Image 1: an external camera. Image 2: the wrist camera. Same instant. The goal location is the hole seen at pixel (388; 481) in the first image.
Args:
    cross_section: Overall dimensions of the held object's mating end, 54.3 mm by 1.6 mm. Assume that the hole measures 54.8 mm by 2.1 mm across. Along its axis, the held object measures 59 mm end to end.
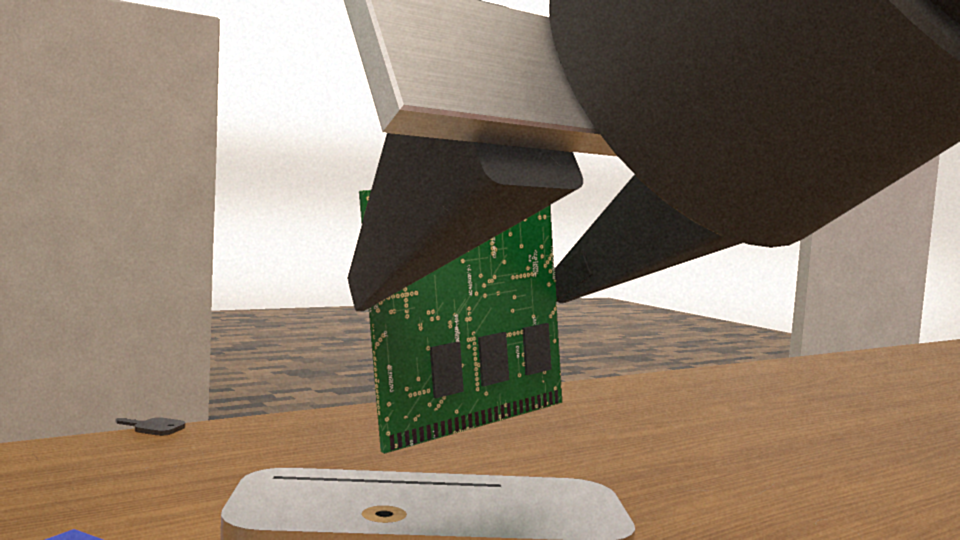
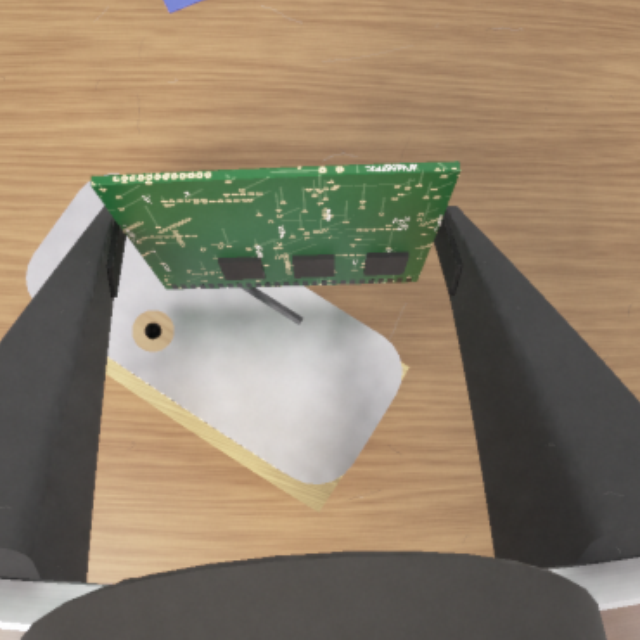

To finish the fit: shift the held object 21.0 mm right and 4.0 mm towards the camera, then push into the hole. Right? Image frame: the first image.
No. That move goes the wrong way. Swing the held object's upper end 7 degrees right, pivoting on its leading end. Twist it 33 degrees clockwise, as seen from its upper end. Move the held object 21.0 mm left and 4.0 mm towards the camera. Then slide it straight in.
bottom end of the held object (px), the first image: [478, 426]
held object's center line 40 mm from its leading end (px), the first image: [466, 264]
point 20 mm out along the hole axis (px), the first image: [392, 400]
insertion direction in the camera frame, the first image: [-0.06, 0.99, 0.09]
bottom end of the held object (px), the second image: [290, 283]
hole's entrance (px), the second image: [202, 258]
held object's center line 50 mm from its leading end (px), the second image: [277, 196]
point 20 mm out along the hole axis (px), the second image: [198, 236]
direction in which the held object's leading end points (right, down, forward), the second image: [0.11, 0.34, 0.93]
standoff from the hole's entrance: 13.6 mm
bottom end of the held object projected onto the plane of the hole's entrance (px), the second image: [286, 295]
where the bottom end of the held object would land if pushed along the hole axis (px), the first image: [475, 480]
